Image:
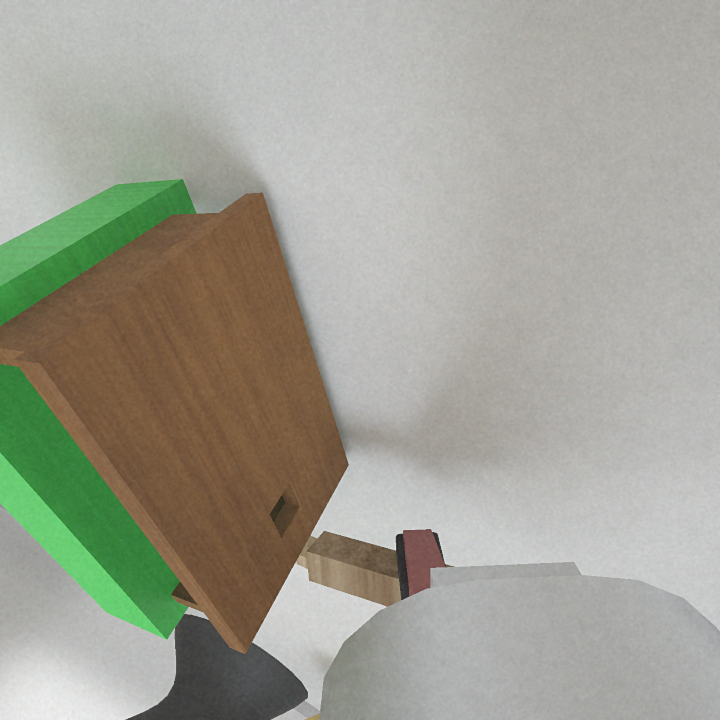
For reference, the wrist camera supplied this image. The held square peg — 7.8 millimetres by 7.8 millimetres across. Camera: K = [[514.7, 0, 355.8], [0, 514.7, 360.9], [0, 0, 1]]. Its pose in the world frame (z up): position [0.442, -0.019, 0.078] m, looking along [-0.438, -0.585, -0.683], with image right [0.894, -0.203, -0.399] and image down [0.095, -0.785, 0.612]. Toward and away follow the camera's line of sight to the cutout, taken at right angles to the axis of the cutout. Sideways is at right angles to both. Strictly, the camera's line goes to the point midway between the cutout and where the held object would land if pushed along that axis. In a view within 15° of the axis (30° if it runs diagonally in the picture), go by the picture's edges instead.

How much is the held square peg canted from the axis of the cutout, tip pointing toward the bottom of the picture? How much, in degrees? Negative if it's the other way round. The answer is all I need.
0

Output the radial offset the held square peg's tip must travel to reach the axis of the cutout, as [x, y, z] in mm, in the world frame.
[0.0, 14.1, -0.7]

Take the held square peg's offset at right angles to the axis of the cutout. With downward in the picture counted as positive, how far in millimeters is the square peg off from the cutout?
+7.2 mm

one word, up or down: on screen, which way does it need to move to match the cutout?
up

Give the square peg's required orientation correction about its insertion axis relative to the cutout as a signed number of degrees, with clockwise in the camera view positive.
-21°

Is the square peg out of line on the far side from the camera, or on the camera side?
On the far side from the camera, 12.1 mm.

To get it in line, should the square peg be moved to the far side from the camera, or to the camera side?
To the camera side, 12.1 mm.

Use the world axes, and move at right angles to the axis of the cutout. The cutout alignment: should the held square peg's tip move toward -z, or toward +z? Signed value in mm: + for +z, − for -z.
-0.7

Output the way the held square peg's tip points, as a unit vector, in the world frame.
[-1.00, 0.00, 0.00]

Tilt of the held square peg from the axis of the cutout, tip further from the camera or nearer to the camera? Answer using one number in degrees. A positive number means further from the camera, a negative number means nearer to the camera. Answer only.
0

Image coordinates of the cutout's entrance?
(286, 510)

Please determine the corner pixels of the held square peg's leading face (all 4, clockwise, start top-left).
(324, 530), (326, 558), (308, 580), (306, 551)

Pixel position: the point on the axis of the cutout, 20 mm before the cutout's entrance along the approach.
(371, 532)

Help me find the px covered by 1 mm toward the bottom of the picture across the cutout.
4.9

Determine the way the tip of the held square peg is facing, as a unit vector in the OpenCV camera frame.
[-0.89, -0.10, 0.44]

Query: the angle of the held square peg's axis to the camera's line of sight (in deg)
64 degrees

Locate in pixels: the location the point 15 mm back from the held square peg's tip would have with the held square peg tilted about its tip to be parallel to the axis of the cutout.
(377, 573)

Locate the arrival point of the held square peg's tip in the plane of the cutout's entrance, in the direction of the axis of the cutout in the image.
(302, 550)
